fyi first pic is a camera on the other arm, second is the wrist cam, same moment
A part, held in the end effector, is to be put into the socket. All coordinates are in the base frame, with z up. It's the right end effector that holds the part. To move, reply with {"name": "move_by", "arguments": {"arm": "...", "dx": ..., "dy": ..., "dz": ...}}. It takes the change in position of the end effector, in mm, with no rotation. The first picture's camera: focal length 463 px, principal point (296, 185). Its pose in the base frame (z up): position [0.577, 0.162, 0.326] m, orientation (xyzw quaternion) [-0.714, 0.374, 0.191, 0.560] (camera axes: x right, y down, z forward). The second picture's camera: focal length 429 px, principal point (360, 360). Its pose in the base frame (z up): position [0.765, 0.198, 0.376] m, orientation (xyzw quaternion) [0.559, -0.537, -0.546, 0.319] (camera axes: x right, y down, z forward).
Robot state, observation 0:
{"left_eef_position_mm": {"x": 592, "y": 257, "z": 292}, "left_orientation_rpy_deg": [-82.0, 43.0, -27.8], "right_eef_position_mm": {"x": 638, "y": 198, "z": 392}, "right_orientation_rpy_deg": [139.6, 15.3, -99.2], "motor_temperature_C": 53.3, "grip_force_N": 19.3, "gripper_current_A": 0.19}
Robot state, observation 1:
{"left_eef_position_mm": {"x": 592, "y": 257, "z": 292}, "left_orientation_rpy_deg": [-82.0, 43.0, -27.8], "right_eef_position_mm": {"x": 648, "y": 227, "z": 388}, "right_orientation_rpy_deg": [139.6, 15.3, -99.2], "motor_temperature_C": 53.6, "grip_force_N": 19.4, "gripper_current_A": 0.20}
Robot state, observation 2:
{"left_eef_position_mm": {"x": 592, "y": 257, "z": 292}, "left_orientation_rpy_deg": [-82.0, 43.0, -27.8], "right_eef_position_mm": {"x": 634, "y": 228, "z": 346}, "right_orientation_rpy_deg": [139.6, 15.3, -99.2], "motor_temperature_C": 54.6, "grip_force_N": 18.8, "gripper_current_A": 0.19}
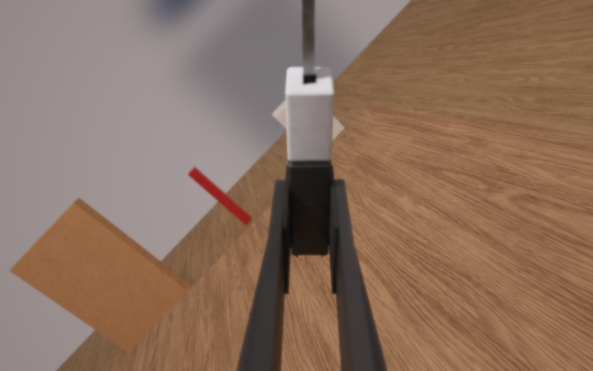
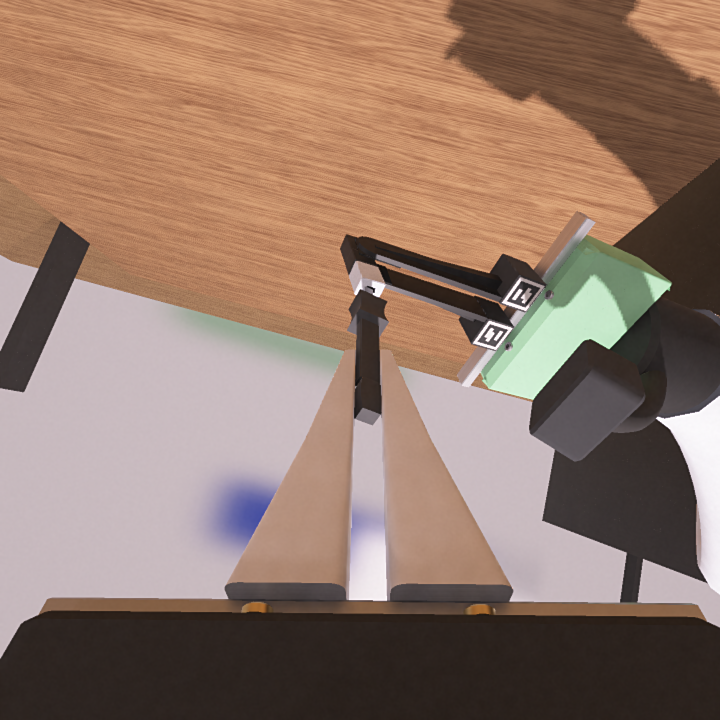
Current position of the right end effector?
{"x": 634, "y": 228, "z": 346}
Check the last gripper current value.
0.19 A
